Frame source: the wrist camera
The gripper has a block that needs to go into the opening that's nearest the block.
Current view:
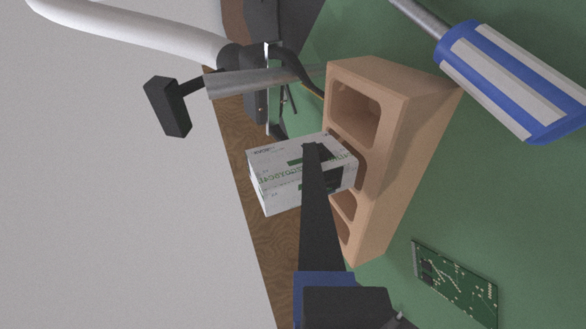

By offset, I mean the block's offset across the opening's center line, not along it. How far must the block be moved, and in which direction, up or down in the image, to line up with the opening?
2.1 mm down

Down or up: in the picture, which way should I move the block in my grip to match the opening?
down
